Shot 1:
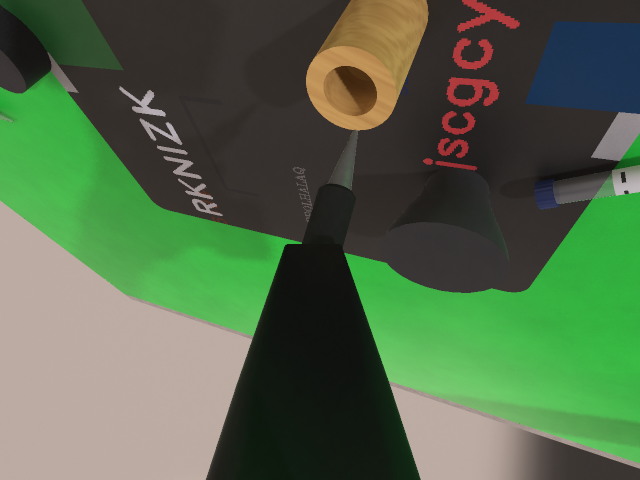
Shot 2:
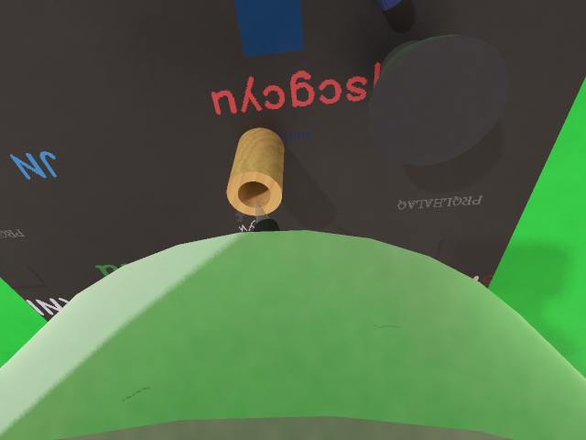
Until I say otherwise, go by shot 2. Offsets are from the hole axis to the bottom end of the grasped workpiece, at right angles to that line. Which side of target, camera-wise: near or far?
Near.
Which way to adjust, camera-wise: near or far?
Far.
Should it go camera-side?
No.
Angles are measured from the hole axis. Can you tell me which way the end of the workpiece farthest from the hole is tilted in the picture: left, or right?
Right
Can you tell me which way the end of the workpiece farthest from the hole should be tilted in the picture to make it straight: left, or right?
Left
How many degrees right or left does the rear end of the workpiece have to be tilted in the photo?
16° left.
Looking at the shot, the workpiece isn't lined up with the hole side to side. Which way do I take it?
Left
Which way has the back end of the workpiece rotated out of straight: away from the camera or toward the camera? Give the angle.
Toward the camera, 6°
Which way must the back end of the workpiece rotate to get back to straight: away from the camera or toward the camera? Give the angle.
Away from the camera, 6°
